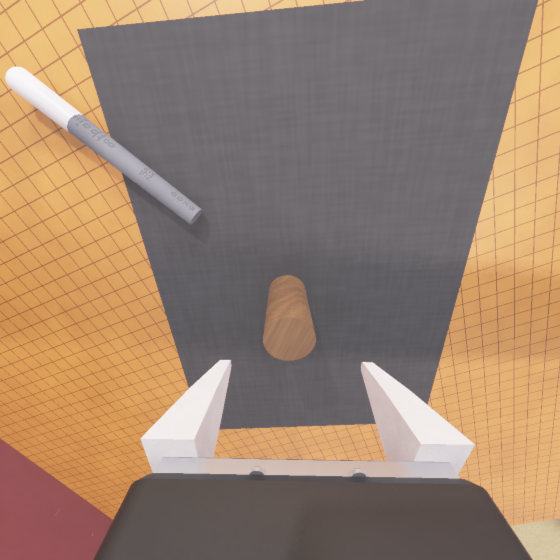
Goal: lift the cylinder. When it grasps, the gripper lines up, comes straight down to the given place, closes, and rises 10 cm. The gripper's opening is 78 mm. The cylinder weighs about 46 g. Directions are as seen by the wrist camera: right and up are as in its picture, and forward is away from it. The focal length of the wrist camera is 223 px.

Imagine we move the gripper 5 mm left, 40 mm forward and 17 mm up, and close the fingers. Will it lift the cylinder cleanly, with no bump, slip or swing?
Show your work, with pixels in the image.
Open fingertips: (235, 322) and (335, 323)
Their height above the table: 53 mm
Way in: clear.
The fingers overlap it by 22 mm from their tips.
Width at the pads: 36 mm
Once gripped, the pads press on it head-on.
Weight: about 46 g
Center of mass: (288, 311), 1 mm horizontally from the middle of where it's gripped
The pads can hold that.
Answer: Yes

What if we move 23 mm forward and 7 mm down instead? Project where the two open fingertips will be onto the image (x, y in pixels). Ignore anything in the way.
(238, 360) and (349, 362)

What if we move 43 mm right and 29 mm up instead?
(302, 314) and (432, 316)
